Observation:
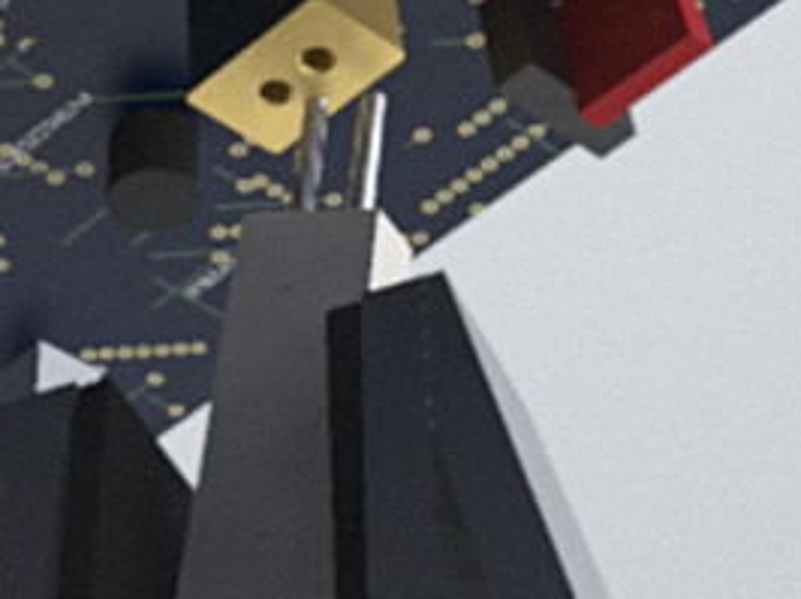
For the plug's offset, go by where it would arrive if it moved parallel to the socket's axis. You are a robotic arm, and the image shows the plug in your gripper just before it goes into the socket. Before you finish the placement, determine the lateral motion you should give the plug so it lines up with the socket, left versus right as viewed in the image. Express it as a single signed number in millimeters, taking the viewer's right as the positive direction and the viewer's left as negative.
-2.7 mm
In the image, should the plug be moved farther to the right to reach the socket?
No
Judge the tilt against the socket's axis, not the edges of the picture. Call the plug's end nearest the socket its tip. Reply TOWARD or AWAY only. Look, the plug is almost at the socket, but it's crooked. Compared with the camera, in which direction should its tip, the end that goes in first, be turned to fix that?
AWAY
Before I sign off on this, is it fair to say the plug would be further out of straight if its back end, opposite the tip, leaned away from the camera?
Yes
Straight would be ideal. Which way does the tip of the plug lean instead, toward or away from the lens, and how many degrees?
Toward the lens, 12.1°
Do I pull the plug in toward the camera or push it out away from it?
Pull it in toward the camera, 1.3 mm.
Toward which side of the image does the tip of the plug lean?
Right
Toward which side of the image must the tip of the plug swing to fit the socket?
Left
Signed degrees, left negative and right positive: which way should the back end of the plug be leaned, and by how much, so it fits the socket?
+13.1°
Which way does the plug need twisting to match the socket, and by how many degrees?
Counterclockwise, 22.2°
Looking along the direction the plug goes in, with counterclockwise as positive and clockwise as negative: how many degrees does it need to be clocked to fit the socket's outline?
22.2°
